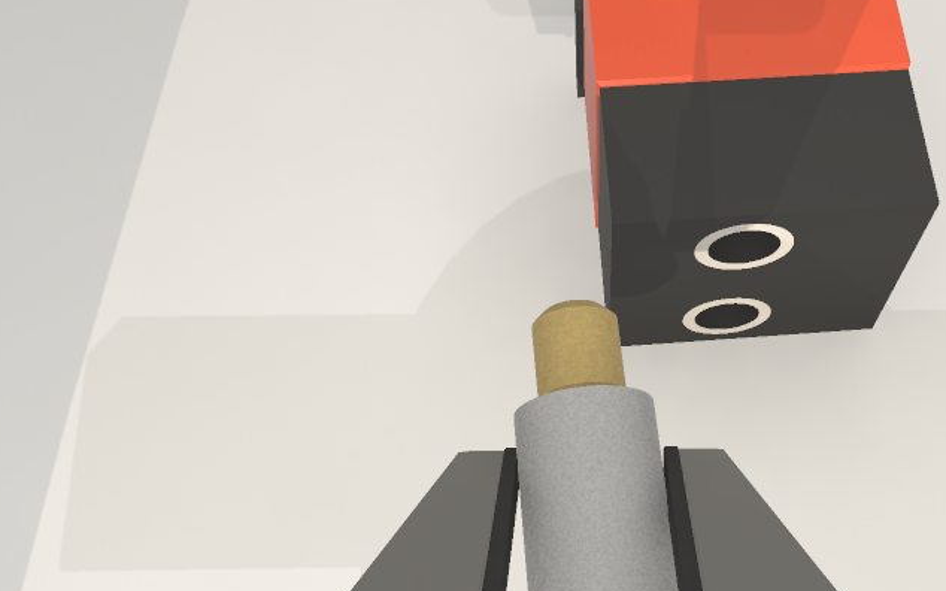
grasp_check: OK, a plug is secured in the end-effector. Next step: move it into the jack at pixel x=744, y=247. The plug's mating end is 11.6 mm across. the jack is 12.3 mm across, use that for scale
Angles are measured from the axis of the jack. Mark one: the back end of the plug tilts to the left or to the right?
right

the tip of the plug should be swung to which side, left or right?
right

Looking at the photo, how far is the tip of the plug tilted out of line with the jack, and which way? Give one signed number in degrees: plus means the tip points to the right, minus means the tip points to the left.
-2.0°

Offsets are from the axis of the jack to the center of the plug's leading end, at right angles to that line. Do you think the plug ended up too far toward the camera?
Yes

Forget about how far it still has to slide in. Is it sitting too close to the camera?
Yes

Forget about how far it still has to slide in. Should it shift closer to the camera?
No

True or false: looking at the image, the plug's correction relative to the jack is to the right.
True
